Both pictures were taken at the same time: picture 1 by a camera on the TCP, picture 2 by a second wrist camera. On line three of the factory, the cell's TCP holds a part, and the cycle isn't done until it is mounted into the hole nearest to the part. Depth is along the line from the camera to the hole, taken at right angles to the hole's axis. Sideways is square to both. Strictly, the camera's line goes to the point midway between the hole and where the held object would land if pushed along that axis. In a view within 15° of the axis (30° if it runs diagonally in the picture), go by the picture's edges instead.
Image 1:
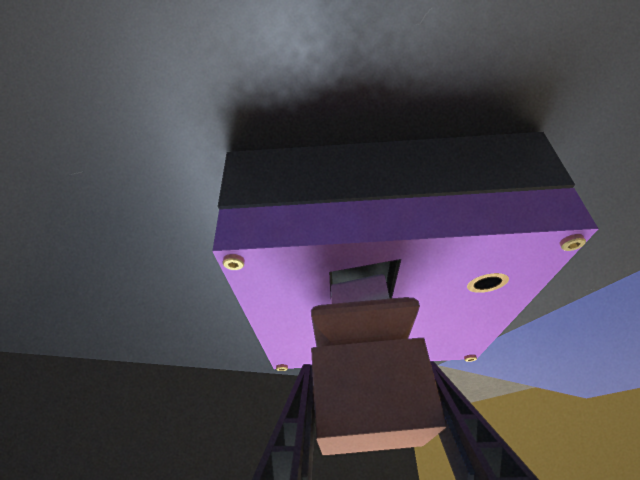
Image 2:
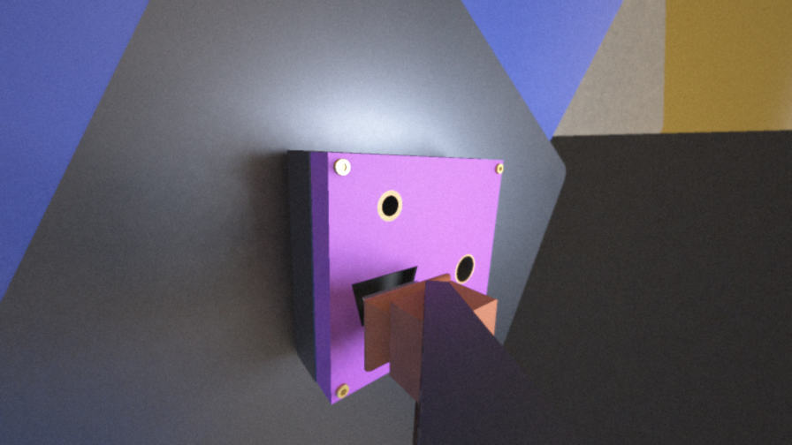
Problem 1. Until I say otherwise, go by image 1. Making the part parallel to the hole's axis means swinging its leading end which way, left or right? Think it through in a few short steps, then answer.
Leading end at (355, 298)
30 mm back along its center line: (367, 380)
If it were straight, that would be at (364, 381)
The difference has a component of 3.8 px right
At about 3.08 px/mm, that's 3.8 / 3.08 = 1.2 mm
Its tail end leans asin(1.2 / 30) = 2° that way, so its leading end points left
Answer: Right
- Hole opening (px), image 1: (362, 290)
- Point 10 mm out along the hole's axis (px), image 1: (365, 314)
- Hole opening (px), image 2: (386, 296)
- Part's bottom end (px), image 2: (390, 304)
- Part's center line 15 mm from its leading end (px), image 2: (409, 316)
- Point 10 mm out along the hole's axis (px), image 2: (399, 304)
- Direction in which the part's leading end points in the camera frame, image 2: [-0.62, -0.17, 0.77]
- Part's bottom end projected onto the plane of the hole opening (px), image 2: (385, 301)
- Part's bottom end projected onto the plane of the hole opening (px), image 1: (354, 290)
